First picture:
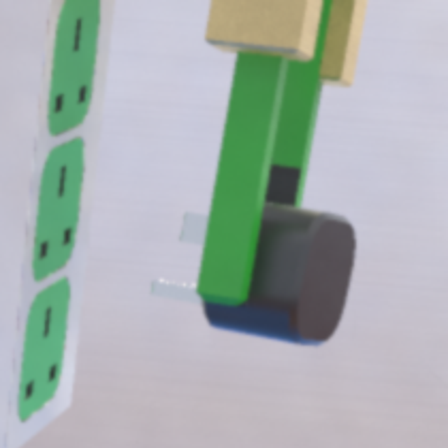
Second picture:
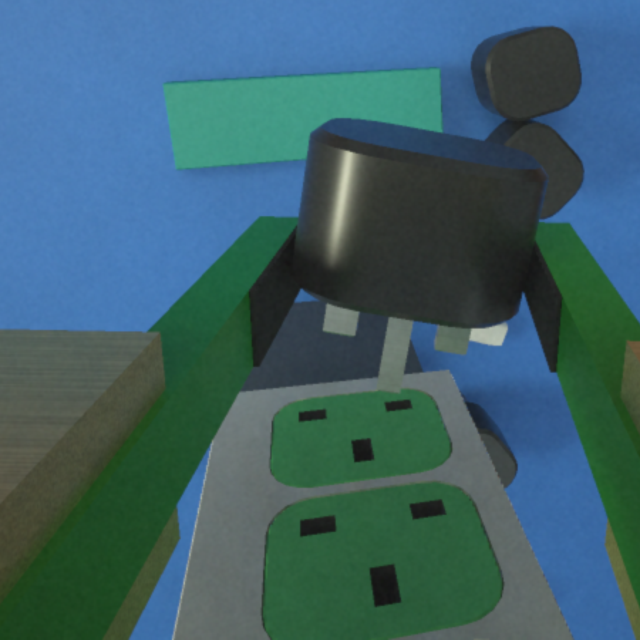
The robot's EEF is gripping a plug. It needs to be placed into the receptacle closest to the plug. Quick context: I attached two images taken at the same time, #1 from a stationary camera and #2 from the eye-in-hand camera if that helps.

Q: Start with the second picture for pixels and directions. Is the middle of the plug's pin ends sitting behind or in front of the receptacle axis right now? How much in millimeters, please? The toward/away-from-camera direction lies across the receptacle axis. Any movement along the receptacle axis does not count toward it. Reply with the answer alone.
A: 7.3 mm behind
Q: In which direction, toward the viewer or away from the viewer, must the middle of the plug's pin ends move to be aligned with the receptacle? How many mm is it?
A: 7.3 mm toward
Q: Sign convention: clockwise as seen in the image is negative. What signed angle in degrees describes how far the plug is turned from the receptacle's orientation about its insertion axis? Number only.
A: -12
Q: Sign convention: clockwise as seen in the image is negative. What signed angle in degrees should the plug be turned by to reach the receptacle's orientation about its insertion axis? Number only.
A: 12
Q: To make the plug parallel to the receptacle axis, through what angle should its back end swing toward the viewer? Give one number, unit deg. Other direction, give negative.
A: 1
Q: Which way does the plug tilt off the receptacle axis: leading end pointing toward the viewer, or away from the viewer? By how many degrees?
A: 1 deg toward
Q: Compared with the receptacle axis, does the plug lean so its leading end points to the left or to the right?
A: left
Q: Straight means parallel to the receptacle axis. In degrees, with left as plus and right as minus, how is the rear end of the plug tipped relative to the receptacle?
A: -10°
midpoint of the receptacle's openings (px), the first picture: (59, 208)
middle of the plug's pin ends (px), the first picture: (179, 254)
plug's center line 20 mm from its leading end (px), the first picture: (249, 267)
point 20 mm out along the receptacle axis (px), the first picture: (130, 218)
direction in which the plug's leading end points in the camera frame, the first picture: [-0.82, -0.22, 0.52]
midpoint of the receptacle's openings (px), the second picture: (379, 552)
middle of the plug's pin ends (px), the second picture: (392, 362)
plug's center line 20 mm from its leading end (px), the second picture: (410, 260)
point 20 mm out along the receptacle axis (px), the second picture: (376, 460)
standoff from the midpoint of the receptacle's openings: 35.3 mm
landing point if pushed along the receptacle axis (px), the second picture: (395, 523)
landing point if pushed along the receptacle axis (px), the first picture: (52, 236)
